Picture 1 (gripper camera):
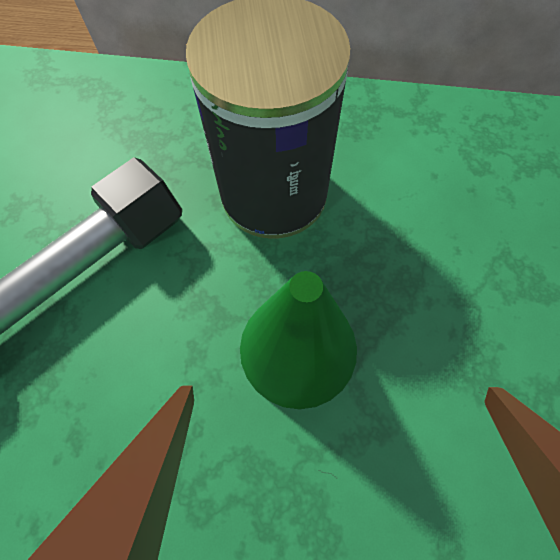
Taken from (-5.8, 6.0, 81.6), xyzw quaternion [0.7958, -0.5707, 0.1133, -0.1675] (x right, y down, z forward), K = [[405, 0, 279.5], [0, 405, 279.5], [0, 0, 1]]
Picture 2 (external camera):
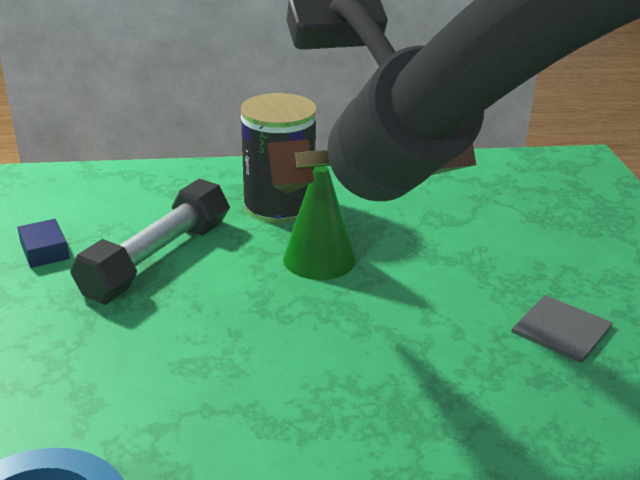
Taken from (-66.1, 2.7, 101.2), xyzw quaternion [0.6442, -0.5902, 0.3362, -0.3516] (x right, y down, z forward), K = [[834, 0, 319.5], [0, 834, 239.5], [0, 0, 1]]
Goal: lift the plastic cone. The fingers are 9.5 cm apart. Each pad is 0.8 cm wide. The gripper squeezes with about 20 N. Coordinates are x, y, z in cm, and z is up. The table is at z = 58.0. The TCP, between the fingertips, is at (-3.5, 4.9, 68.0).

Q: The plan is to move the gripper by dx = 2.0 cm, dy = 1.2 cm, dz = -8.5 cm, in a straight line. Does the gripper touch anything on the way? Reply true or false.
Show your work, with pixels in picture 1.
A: Path of the gripper's tip: (339, 393) to (309, 371)
Height above the table: 10.0 cm to 1.6 cm
Nothing is in the way.
Answer: false

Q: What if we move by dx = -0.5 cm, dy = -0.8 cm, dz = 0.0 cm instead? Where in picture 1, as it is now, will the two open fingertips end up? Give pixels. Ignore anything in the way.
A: (211, 415) and (511, 417)

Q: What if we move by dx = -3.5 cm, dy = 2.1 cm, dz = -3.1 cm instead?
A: (120, 478) and (377, 480)
